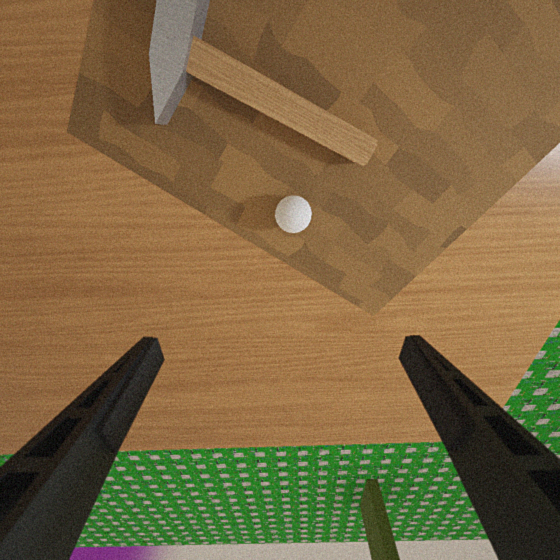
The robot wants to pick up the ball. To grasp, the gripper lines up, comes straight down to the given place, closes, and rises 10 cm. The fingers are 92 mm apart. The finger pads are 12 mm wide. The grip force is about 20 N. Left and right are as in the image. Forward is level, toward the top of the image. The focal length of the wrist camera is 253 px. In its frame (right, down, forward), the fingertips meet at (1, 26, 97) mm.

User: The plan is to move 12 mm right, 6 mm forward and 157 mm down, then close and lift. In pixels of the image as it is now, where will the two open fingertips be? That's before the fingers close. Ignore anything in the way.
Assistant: (243, 215) and (344, 214)

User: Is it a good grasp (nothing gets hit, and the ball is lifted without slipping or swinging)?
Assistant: Yes
